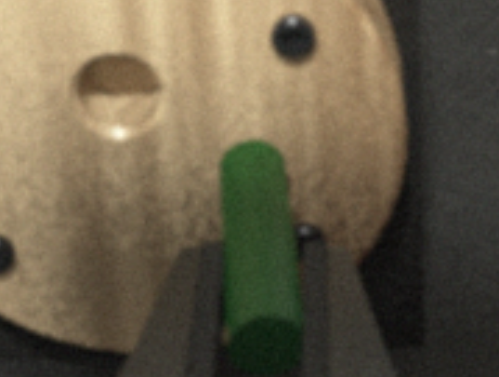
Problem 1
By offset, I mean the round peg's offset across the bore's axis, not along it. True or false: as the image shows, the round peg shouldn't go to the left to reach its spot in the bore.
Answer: False
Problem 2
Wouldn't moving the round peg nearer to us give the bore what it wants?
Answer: Yes
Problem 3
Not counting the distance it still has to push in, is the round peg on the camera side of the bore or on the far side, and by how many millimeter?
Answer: On the far side, 6 mm.
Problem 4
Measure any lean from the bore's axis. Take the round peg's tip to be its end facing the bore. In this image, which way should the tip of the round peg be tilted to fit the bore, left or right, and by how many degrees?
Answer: Right, 5.3 degrees
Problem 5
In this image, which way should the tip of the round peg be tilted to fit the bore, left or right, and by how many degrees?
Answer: Right, 5.3 degrees
